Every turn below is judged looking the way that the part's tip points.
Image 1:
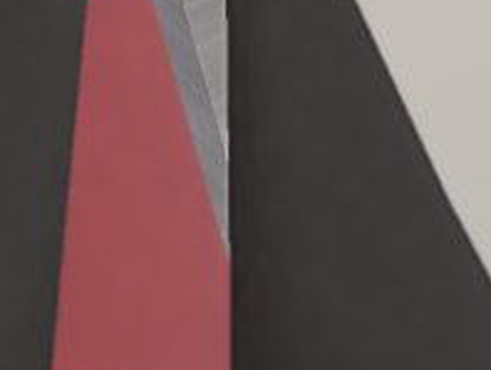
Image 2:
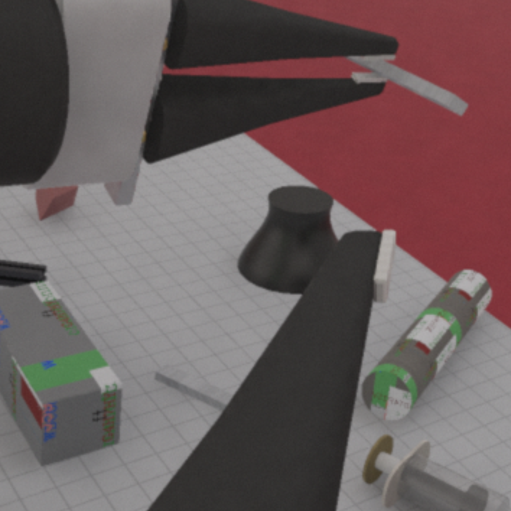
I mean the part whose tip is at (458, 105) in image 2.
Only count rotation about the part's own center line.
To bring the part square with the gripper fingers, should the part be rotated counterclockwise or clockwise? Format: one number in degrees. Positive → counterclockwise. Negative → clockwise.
-30
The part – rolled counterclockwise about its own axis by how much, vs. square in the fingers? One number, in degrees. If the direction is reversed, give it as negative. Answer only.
30
